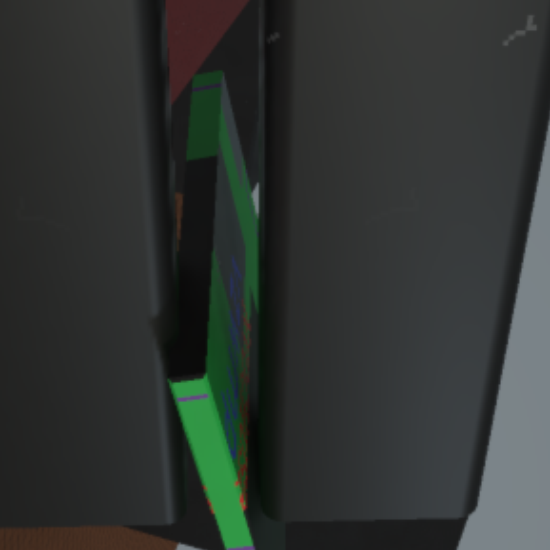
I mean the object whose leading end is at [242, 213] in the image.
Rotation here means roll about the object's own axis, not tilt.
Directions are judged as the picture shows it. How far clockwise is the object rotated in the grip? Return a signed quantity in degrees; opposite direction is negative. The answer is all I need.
-11

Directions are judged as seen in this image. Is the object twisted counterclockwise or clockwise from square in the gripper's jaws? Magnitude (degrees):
Counterclockwise, 11°

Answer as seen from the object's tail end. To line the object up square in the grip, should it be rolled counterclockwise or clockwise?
Clockwise

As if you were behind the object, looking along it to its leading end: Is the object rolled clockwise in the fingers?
No
